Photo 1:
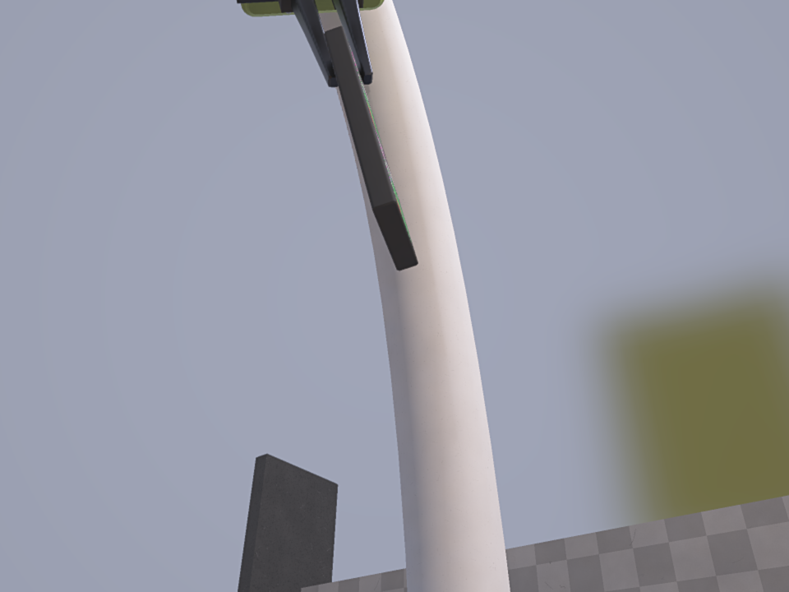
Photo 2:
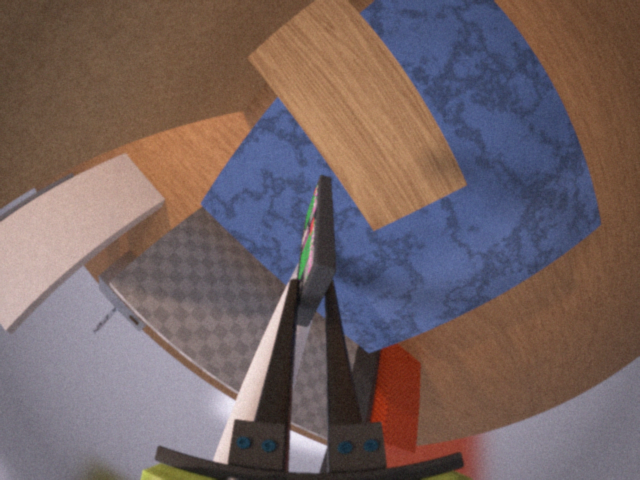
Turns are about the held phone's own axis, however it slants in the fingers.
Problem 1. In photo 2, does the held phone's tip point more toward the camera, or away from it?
Away

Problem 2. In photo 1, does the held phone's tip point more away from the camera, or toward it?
Toward

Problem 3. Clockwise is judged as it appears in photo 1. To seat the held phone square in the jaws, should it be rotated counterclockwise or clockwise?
Clockwise
